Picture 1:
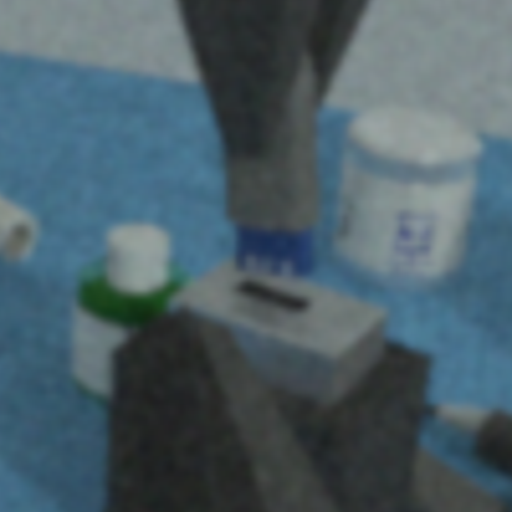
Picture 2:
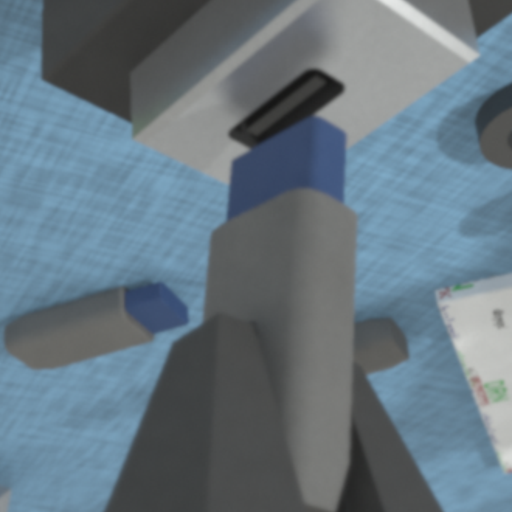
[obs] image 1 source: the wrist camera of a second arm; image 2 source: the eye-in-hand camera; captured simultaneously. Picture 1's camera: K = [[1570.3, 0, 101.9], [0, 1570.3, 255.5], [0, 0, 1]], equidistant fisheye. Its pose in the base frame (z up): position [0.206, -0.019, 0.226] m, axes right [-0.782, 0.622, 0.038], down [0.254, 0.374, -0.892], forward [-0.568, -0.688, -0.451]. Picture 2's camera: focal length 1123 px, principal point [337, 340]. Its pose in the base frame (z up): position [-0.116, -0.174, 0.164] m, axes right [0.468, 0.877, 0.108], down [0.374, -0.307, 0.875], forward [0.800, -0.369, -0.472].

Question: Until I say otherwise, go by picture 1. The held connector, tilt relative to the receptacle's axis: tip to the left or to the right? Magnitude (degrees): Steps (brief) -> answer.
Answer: Tip at [275, 270]
20 mm back along its center line: [271, 181]
If it were straight, that would be at [283, 185]
The difference has a component of 12.2 px to the left
At about 4.76 px/mm, that's 12.2 / 4.76 = 2.6 mm
Its rear end leans asin(2.6 / 20) = 7° that way, so its tip points to the right
So: Right, 7 deg
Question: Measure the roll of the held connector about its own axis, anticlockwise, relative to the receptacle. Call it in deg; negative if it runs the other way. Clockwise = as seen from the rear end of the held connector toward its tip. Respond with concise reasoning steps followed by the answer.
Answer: Across its tip, its midline runs from [241, 265] to [309, 276]
Matched to the receptacle, that would run from [241, 265] to [309, 276]
So it's rolled about 0°
So: 0
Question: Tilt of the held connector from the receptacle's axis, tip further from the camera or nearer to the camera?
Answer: Nearer
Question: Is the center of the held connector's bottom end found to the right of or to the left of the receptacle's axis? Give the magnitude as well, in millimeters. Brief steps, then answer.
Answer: Tip at [275, 270], receptacle at [272, 296]
Gap along the axis ≈ 6.0 mm
Pushed straight in, it lands at [272, 295]
Its miss has a component of 0.1 px to the right
Scale that way ≈ 4.61 px/mm
Offset = 0.1 / 4.61 = 0.0 mm
So: 0.0 mm
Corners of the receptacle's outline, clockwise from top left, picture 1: [229, 290], [245, 278], [315, 302], [300, 314]
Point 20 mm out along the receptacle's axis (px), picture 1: [280, 212]
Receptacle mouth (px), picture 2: [285, 111]
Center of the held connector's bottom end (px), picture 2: [287, 147]
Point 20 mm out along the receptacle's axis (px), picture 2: [299, 237]
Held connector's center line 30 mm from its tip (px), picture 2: [273, 362]
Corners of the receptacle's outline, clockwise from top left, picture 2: [222, 135], [312, 64], [351, 87], [261, 154]
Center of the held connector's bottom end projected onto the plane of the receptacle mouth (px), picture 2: [283, 111]
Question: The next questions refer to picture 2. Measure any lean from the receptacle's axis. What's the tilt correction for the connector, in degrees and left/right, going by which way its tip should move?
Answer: 8° left
